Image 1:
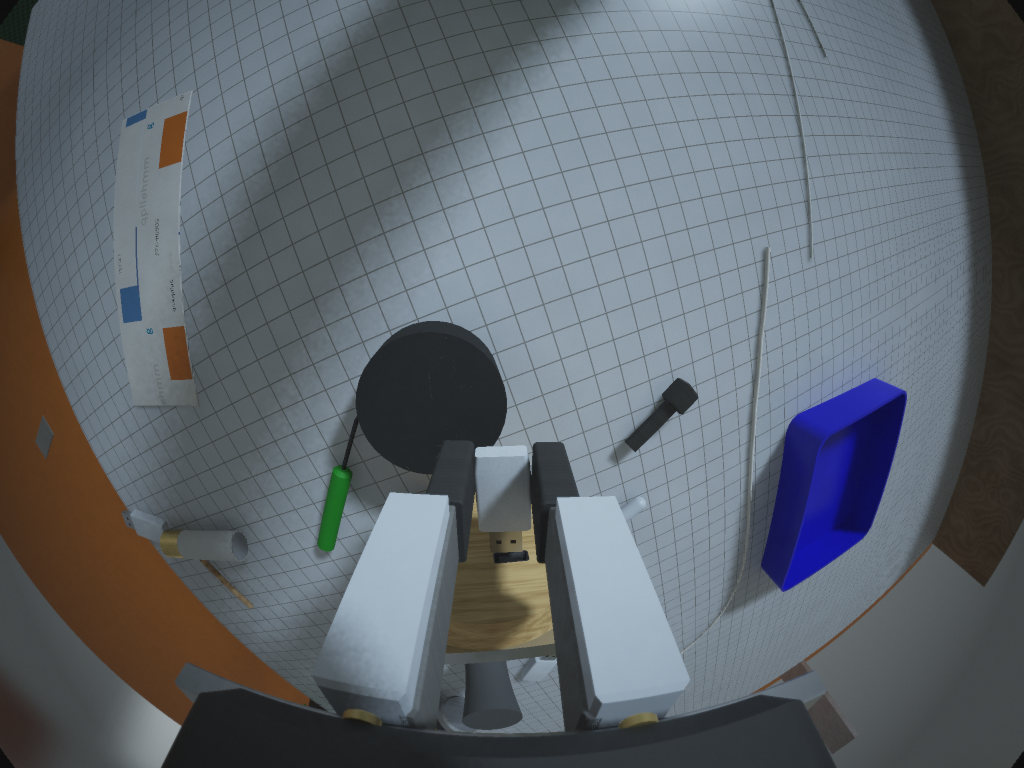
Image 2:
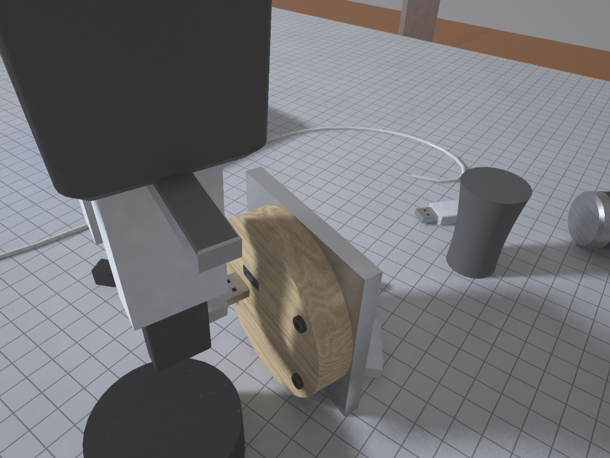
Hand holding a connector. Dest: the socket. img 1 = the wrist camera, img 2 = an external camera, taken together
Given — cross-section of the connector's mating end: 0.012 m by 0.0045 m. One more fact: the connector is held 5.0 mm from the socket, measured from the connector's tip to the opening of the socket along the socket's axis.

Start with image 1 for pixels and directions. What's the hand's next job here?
Twist the connector 7° anticlockwise, as seen from its back end. Move the connector 1.7 mm to the right and 0.6 mm further from the camera. Then push it straight in.
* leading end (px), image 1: [506, 548]
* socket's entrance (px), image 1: [511, 556]
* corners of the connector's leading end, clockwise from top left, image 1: [491, 545], [522, 544], [522, 552], [490, 553]
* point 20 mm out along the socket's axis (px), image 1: [511, 517]
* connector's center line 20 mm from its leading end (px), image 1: [504, 508]
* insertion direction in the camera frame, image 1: [0.00, 0.95, 0.32]
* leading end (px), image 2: [242, 283]
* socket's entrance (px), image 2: [250, 277]
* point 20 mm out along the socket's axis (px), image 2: [208, 295]
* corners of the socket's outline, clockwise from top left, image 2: [243, 265], [257, 282], [258, 290], [244, 273]
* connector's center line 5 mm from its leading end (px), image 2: [232, 288]
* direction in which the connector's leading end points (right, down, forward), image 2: [0.80, -0.32, 0.50]
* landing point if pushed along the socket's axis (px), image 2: [252, 279]
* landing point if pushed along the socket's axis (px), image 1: [506, 557]
